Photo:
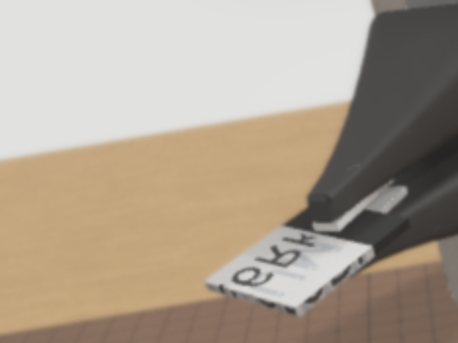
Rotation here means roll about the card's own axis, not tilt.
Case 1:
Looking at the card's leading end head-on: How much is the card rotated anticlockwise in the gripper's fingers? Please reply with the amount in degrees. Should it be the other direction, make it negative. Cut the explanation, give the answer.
-5

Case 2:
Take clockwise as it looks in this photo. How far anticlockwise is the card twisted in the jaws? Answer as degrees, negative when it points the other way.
-5
